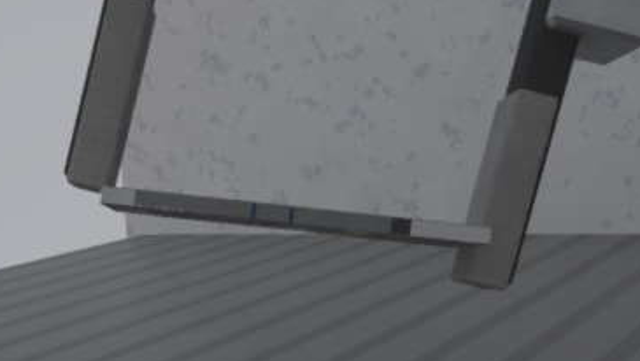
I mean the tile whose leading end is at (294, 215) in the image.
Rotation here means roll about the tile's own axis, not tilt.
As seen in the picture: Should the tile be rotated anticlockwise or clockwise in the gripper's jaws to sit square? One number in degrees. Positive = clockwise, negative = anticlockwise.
7.7
